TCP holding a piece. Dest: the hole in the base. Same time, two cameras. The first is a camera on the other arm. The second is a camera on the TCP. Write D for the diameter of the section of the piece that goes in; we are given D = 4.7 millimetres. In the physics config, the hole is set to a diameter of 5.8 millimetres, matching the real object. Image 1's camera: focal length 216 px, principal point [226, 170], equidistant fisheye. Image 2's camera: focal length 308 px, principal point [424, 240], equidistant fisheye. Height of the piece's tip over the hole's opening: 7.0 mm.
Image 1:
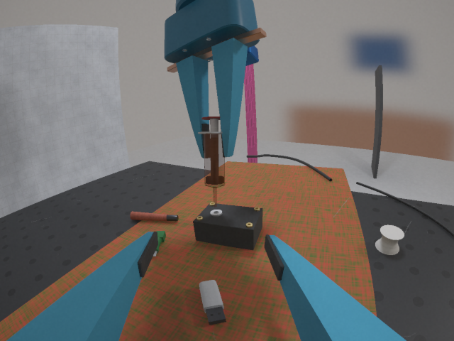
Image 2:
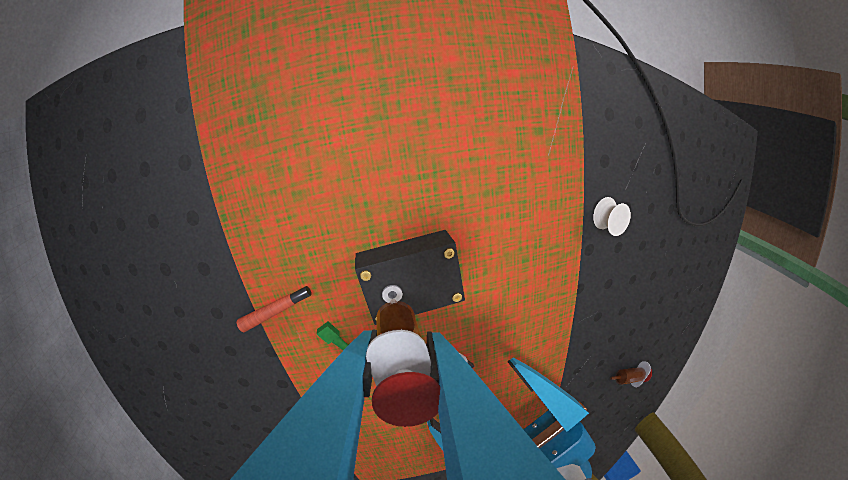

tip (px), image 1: [215, 206]
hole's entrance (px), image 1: [216, 212]
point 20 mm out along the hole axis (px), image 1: [214, 195]
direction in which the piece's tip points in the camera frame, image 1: [0.01, 0.99, 0.14]
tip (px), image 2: [393, 301]
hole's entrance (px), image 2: [392, 294]
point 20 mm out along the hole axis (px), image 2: [395, 312]
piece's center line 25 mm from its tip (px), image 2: [395, 319]
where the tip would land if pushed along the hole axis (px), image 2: [392, 295]
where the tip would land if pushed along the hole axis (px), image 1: [215, 212]
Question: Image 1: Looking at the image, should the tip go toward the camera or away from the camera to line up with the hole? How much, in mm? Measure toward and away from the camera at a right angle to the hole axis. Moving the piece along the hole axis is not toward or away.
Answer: away, 0.4 mm
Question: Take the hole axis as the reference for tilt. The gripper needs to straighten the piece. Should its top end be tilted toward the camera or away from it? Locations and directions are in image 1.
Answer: toward
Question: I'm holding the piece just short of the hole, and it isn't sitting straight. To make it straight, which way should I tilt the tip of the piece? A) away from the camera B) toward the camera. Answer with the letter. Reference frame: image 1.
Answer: A
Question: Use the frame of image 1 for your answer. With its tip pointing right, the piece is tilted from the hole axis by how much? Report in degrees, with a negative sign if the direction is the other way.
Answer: -4
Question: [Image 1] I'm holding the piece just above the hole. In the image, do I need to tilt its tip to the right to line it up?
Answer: Yes
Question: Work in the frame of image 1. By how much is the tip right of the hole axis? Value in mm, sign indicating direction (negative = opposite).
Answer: -0.4
